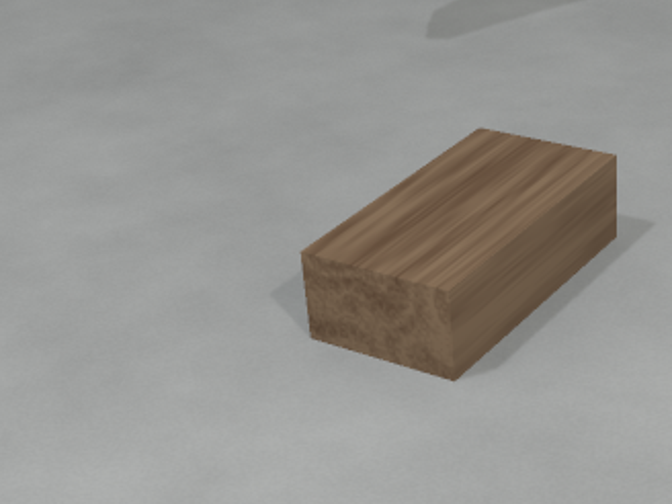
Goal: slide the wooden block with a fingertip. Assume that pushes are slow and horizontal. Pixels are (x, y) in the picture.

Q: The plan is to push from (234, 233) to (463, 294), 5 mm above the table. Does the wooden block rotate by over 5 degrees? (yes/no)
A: yes
